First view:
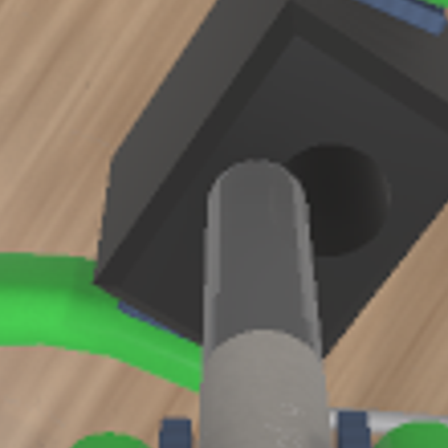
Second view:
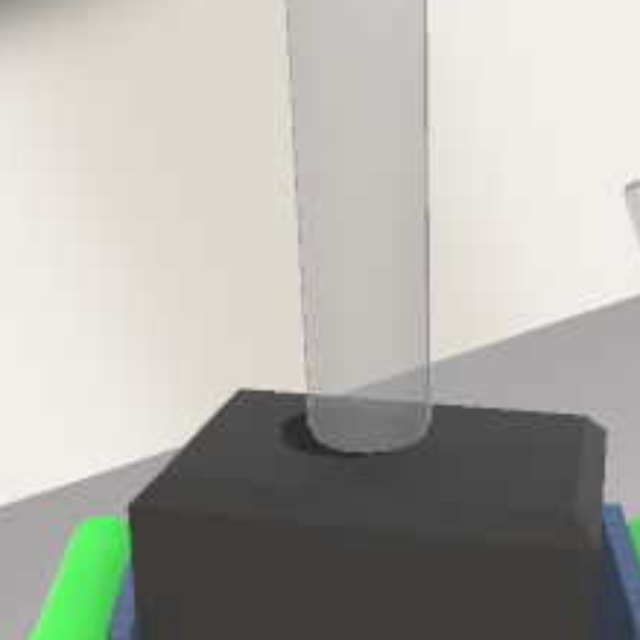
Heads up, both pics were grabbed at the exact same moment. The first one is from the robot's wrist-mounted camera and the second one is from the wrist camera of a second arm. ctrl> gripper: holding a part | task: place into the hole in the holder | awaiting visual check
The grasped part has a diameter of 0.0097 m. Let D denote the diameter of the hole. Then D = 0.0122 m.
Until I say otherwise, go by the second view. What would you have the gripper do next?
Swing the part's tail end 2.4° right, pivoting on its tip. Move the part 2 mm left and 7 mm to the far side. Then push it straight in.
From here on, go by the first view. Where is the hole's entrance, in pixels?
(329, 201)
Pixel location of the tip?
(256, 203)
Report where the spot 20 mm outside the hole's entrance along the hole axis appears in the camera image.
(341, 292)
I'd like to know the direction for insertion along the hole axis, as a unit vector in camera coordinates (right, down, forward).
[-0.01, -0.52, 0.85]
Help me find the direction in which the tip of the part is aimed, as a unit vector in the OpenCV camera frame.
[-0.01, -0.48, 0.88]
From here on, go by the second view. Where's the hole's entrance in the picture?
(347, 430)
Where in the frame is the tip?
(369, 431)
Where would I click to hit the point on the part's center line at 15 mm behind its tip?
(363, 243)
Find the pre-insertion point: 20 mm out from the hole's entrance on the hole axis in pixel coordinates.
(348, 193)
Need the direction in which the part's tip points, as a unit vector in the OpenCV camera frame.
[0.03, 0.90, 0.43]
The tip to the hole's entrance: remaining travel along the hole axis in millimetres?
3 mm
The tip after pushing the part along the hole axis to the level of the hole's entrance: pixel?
(369, 462)
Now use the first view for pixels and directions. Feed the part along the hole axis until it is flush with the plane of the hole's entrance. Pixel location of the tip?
(256, 192)
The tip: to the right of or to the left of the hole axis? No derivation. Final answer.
left
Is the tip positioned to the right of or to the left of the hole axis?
left
